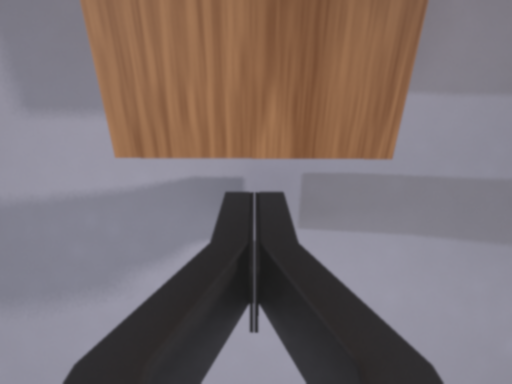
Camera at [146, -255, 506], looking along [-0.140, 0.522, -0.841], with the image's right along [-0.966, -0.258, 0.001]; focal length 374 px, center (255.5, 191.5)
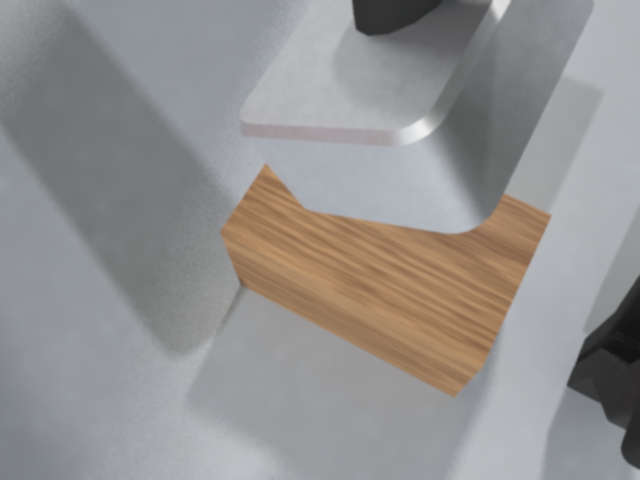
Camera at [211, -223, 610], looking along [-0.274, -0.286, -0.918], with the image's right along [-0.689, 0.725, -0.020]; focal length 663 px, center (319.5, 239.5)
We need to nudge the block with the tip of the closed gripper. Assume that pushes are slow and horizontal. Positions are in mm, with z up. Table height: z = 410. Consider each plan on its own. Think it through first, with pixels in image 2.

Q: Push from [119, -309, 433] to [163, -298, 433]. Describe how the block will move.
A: Center of mass: [380, 253]
Path: [334, 99] to [263, 209]
Looking along the push, its line passes 37 mm right of the center of mass.
Pushing on the right turns it counterclockwise.
Answer: It slides, and turns counterclockwise by about 40° (seen from above).

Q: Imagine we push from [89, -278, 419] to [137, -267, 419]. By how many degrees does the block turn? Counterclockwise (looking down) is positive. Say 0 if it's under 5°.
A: Center of mass: [380, 253]
Path: [464, 121] to [394, 236]
Looking along the push, its line passes 1 mm right of the center of mass.
That leaves almost no lever to turn it.
Answer: 0

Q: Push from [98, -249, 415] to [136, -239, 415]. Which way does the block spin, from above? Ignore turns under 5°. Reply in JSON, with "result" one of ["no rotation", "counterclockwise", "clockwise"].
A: Center of mass: [380, 253]
Path: [514, 195] to [465, 295]
Looking along the push, its line passes 27 mm left of the center of mass.
Pushing on the left turns it clockwise.
Answer: {"result": "clockwise"}
